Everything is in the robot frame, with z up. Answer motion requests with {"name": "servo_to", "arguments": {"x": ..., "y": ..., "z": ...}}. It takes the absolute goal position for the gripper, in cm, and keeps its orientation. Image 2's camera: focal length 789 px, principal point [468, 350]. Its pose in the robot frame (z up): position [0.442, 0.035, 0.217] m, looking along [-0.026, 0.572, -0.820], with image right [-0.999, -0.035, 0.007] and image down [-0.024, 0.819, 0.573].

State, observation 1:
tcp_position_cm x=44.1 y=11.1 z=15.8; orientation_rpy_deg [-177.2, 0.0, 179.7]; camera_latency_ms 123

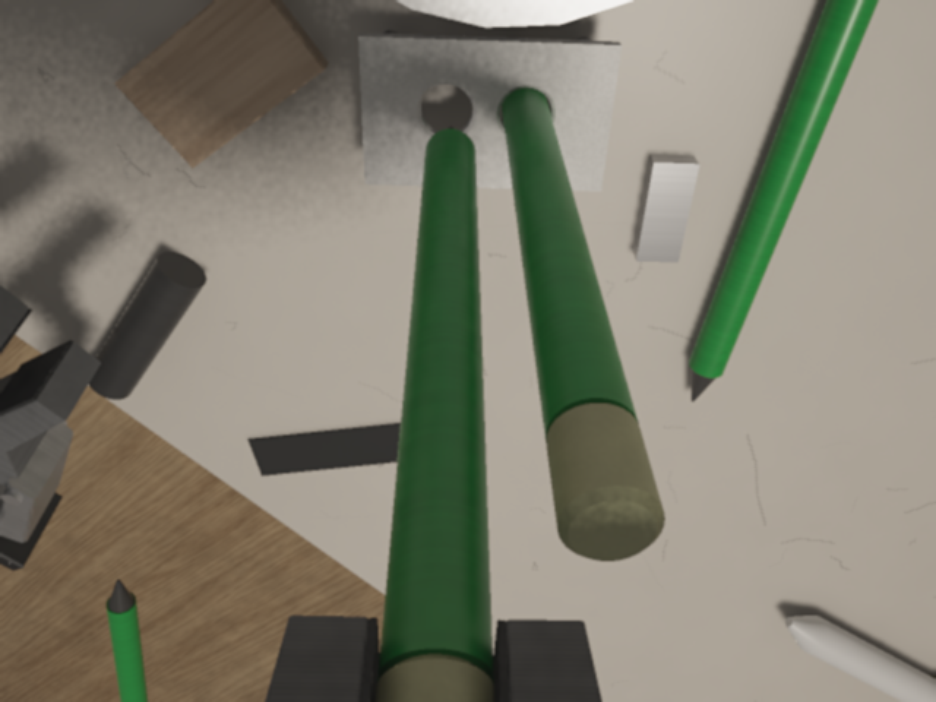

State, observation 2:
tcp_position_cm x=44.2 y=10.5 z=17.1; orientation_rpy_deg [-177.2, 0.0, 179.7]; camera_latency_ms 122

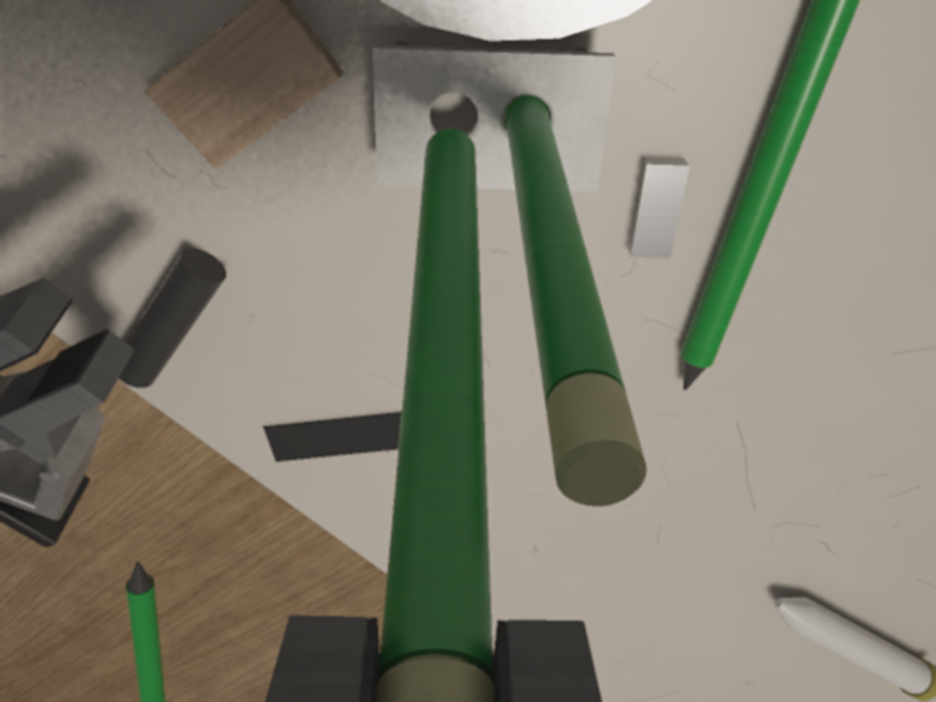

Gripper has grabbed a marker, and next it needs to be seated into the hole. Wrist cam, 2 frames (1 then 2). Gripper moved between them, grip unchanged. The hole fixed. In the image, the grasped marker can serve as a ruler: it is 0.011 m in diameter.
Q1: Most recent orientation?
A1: [-177.2, 0.0, 179.7]
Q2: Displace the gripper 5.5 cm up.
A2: {"name": "servo_to", "arguments": {"x": 44.2, "y": 10.5, "z": 22.6}}
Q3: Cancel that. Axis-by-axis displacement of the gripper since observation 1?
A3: x=0.1 y=-0.6 z=1.3
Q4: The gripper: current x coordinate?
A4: 44.2 cm
